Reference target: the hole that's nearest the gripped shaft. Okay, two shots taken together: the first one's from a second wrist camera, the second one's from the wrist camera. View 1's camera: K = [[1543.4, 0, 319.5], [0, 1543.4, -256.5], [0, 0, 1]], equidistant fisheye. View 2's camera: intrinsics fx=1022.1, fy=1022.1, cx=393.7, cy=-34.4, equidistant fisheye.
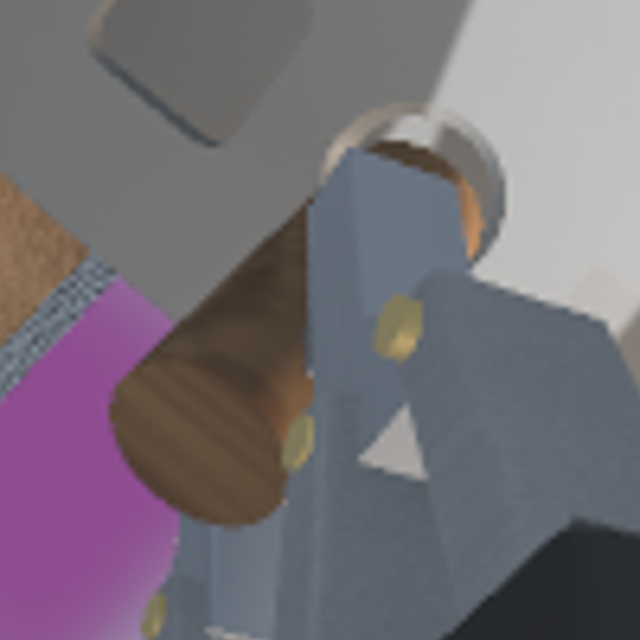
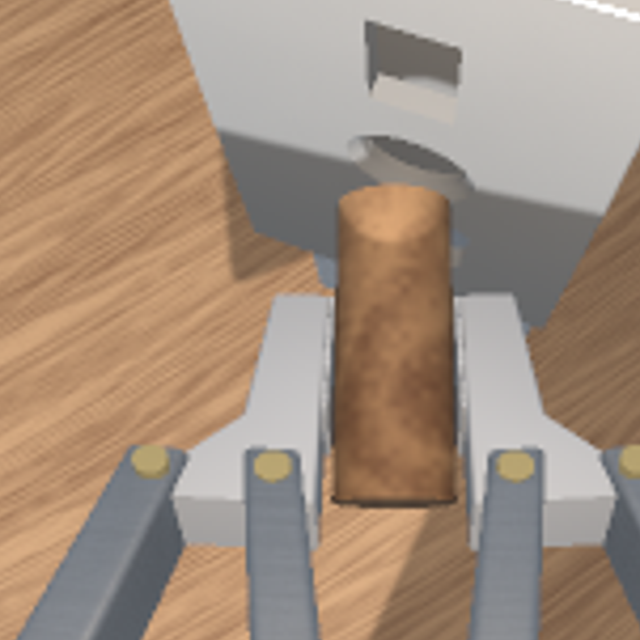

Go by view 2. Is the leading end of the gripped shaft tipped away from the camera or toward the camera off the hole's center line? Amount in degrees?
Away, 4°

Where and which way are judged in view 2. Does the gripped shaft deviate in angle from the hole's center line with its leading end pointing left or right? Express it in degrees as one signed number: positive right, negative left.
-19

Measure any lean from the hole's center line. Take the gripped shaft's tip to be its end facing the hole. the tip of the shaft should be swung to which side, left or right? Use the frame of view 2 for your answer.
right

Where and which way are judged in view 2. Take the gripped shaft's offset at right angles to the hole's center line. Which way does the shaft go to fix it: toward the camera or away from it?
Away from the camera, 1.2 mm.

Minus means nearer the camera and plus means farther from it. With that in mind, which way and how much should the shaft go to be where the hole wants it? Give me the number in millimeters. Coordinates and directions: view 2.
+1.2 mm
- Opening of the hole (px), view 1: (412, 194)
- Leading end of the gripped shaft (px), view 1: (406, 212)
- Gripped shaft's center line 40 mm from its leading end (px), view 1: (229, 411)
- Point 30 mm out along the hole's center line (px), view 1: (343, 249)
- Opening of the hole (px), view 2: (409, 169)
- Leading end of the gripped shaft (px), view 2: (394, 206)
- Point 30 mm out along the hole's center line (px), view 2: (341, 342)
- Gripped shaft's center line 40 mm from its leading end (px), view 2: (394, 463)
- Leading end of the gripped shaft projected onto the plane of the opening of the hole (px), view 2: (409, 166)
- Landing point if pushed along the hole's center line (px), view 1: (420, 201)
